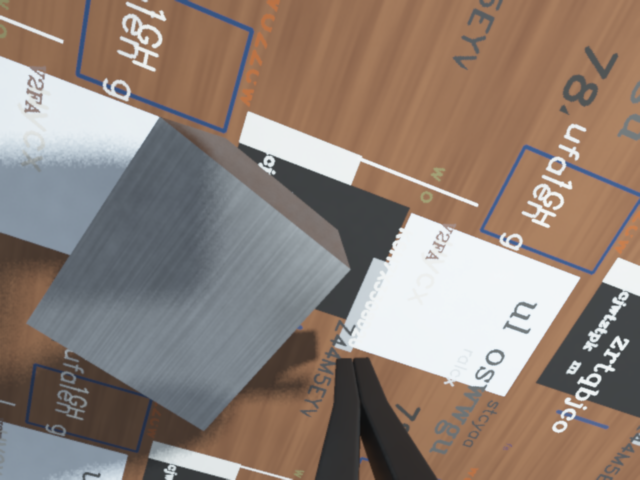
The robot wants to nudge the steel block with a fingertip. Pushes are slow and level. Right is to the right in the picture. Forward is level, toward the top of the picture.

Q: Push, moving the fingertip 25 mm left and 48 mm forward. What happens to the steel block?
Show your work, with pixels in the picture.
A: The push goes from (352, 375) to (281, 251).
In the picture, it goes mostly up.
The center of mass is at (216, 266). Projected to the push's height, it's at (211, 271).
The push's line passes right of the center of mass.
Pushing up, right of the center of mass, turns it counterclockwise.
Answer: It slides, and turns counterclockwise by about 30° (seen from above).

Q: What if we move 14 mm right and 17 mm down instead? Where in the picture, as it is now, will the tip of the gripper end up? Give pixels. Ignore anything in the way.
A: (380, 346)

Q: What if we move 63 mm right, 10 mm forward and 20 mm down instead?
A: (493, 323)

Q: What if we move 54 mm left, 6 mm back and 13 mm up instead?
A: (194, 421)

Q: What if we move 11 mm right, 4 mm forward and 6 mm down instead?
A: (379, 356)

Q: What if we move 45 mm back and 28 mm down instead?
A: (343, 410)
